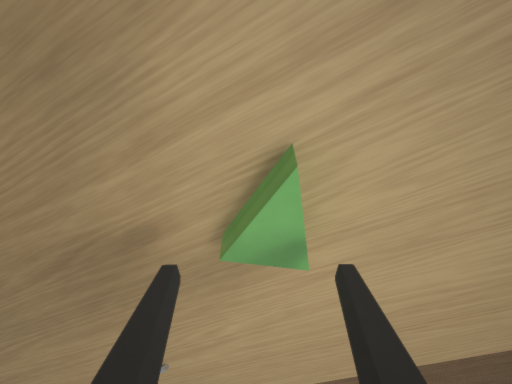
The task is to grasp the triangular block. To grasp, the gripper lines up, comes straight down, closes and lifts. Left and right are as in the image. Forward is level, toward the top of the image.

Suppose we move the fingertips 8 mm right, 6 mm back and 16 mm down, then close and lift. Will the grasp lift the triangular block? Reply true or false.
false

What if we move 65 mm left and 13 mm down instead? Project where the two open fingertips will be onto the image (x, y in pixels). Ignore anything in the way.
[68, 251] and [215, 250]

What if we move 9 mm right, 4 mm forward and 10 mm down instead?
[199, 249] and [351, 249]

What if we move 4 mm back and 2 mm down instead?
[180, 272] and [334, 272]

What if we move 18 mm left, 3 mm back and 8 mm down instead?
[150, 261] and [299, 261]
